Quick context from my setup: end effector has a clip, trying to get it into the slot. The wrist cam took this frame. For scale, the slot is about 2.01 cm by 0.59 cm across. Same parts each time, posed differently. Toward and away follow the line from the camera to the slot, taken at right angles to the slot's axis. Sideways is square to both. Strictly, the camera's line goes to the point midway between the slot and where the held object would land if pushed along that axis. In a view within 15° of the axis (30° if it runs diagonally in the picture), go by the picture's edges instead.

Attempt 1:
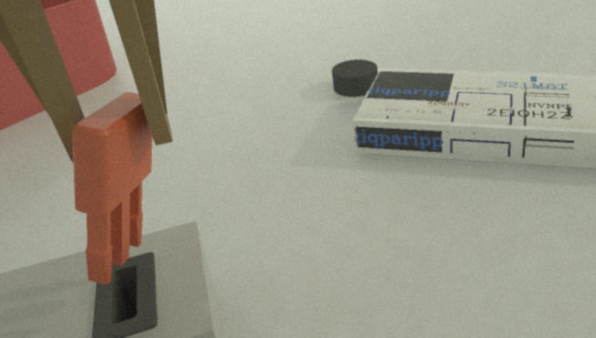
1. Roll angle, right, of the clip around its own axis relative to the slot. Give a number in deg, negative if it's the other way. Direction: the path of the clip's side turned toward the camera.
-27

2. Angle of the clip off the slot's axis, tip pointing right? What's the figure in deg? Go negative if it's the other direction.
-14

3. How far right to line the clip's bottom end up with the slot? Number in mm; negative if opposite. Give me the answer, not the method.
-0.7
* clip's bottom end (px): (116, 260)
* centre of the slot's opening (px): (124, 292)

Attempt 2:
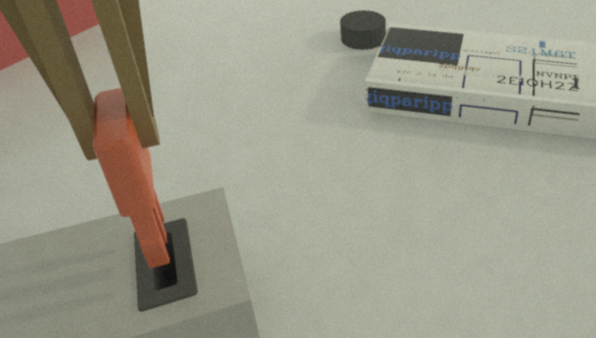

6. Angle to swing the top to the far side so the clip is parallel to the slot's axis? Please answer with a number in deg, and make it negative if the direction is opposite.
0

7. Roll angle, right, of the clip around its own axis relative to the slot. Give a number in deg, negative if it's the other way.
0

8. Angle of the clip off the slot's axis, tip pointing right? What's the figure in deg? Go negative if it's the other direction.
0

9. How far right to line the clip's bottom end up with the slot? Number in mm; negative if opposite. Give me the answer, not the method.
0.0
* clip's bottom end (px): (157, 241)
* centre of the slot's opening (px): (163, 259)

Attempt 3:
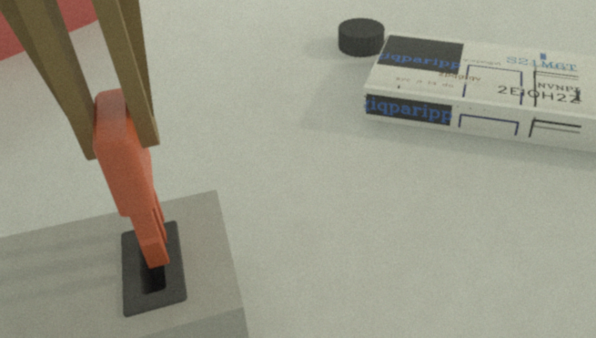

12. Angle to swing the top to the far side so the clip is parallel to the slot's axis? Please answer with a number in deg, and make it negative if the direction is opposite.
0

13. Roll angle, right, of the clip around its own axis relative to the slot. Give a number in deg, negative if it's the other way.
0

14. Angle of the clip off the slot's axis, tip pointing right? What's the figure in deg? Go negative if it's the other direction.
3

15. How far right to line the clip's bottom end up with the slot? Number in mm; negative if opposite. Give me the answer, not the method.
-2.6
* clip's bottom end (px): (157, 241)
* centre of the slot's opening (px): (151, 262)
